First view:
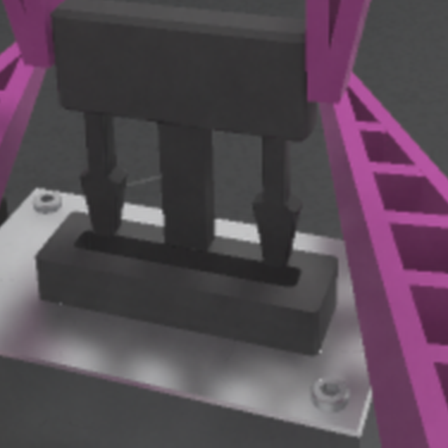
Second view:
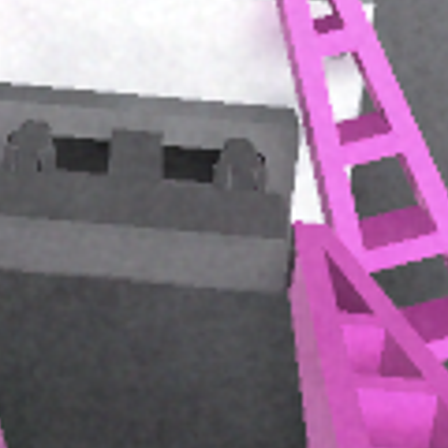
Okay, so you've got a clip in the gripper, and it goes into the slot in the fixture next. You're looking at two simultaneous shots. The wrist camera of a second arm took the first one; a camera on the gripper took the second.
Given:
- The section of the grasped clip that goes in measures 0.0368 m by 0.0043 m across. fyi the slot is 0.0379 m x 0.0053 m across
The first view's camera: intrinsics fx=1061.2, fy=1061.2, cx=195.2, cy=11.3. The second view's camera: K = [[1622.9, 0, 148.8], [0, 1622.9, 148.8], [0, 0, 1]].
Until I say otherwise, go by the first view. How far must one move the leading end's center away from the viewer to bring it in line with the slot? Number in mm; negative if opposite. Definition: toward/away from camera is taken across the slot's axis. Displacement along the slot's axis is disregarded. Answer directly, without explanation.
-2.7
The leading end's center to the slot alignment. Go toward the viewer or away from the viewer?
toward
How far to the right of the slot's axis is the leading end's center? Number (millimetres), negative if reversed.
1.0
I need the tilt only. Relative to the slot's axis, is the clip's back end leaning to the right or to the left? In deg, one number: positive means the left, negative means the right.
0
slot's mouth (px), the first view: (184, 257)
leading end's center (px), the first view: (190, 243)
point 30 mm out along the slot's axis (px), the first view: (177, 90)
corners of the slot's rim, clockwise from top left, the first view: (84, 229), (303, 268), (295, 288), (71, 246)
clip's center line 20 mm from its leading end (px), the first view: (185, 134)
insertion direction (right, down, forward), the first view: [0.03, 0.93, 0.38]
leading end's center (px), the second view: (136, 143)
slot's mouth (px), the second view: (135, 159)
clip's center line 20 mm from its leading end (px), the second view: (133, 194)
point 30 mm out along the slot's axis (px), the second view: (130, 242)
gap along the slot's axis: 0.9 mm
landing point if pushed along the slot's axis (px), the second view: (137, 141)
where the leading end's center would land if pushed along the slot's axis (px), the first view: (190, 247)
